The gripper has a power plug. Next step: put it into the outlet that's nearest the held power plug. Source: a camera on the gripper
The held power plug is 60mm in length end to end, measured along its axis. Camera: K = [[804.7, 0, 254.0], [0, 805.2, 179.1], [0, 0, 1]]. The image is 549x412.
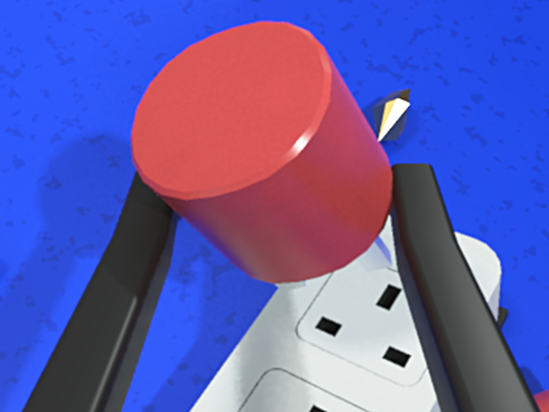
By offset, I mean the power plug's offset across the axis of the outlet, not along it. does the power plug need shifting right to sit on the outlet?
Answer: yes
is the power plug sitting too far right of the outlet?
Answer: no
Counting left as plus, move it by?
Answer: -9.0 mm
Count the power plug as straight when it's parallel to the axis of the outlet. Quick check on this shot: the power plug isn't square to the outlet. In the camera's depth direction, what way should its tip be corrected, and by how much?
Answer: Toward the camera, 10°
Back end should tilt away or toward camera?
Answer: away
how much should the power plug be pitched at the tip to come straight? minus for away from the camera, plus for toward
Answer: +10°
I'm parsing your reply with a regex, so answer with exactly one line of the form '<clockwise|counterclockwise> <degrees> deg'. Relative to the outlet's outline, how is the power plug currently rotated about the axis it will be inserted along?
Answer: counterclockwise 32 deg
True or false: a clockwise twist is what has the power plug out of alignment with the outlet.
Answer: False
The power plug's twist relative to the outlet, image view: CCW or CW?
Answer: CCW
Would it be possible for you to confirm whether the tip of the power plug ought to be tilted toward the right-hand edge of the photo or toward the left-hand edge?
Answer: It ought to be tilted toward the left-hand edge.
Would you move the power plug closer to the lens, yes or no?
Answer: No
